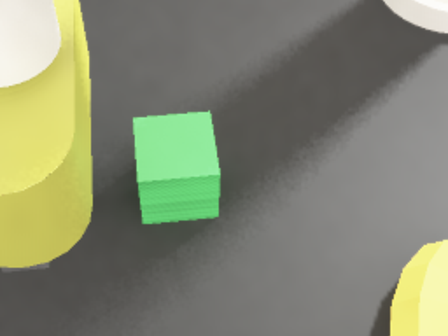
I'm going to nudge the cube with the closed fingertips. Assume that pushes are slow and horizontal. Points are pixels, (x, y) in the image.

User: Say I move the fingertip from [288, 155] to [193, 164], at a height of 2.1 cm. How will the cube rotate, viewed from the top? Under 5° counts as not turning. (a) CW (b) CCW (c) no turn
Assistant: c
